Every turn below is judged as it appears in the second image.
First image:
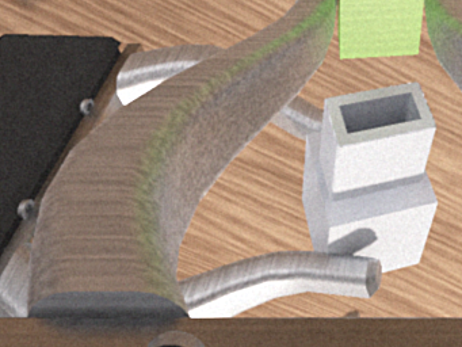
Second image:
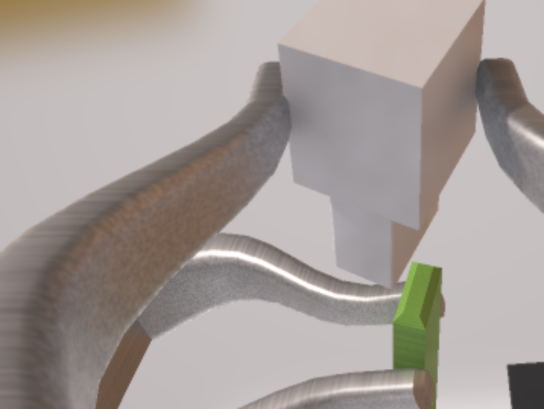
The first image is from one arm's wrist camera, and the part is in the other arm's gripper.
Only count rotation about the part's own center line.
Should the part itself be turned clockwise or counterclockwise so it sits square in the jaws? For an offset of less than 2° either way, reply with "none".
Counterclockwise
